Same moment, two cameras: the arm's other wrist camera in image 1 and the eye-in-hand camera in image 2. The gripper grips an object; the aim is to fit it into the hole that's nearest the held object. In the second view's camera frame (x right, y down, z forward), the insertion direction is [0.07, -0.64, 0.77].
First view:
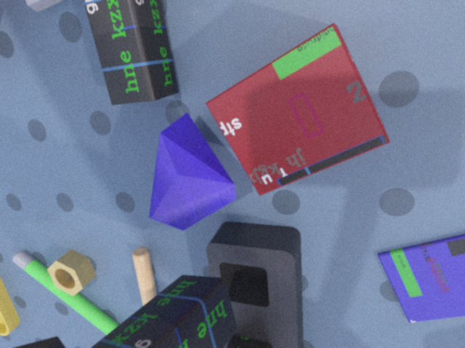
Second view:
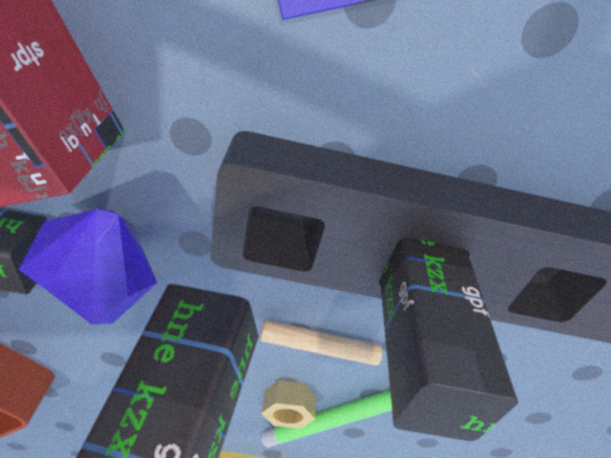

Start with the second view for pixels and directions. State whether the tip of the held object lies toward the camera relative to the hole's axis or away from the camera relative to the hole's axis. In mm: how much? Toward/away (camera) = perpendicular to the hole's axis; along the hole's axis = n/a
away, 5.9 mm
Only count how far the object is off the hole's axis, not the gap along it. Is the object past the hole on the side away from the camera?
Yes
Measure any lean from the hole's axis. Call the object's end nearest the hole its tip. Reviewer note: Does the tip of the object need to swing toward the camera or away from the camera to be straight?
The tip needs to swing 12° away from the camera.
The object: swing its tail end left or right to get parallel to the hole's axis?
right
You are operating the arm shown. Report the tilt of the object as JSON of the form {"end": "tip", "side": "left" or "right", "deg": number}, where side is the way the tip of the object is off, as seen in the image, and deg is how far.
{"end": "tip", "side": "right", "deg": 7}
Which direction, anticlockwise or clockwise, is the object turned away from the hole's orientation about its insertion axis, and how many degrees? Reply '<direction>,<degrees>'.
anticlockwise,12
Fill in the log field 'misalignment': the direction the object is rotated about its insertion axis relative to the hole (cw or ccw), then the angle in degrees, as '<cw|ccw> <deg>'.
ccw 12
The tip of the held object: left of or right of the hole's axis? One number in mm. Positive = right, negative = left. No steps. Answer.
-14.6
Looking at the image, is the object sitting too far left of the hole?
Yes
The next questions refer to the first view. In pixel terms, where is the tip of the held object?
[207, 302]
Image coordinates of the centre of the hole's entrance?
[244, 285]
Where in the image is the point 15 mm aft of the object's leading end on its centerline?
[184, 326]
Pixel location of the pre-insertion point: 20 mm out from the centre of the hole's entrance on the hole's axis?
[231, 316]
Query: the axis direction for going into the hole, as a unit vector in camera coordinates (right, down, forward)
[0.32, -0.38, 0.87]
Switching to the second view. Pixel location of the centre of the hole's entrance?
[282, 241]
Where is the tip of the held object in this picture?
[215, 312]
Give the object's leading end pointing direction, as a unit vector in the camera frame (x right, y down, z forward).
[0.23, -0.74, 0.63]
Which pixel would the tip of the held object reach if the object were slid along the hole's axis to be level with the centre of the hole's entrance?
[235, 244]
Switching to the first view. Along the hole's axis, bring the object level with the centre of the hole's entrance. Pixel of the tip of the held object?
[230, 258]
